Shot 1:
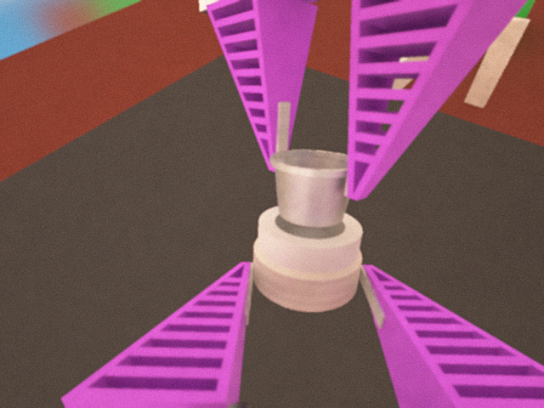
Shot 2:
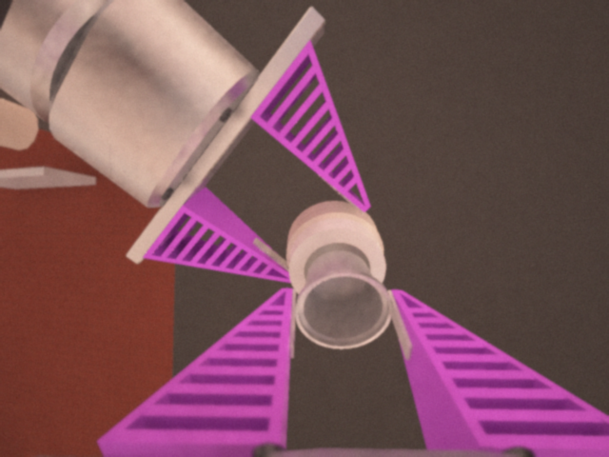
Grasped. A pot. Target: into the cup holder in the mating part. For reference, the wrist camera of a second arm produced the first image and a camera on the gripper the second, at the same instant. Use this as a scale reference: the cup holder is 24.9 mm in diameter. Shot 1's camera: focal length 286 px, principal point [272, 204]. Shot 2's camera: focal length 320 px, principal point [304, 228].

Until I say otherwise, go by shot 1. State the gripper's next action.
It's lined up and straight, so slide it straight in.
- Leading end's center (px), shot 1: [310, 213]
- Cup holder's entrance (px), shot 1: [309, 222]
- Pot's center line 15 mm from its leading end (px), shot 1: [314, 171]
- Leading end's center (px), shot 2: [338, 277]
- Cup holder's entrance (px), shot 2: [337, 271]
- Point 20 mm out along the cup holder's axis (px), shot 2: [342, 307]
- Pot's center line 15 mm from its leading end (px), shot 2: [342, 304]
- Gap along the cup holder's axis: 3.6 mm
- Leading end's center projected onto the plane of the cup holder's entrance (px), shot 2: [337, 271]
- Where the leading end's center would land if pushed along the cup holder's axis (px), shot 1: [309, 222]
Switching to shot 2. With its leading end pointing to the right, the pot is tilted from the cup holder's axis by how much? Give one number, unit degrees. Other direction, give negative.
0
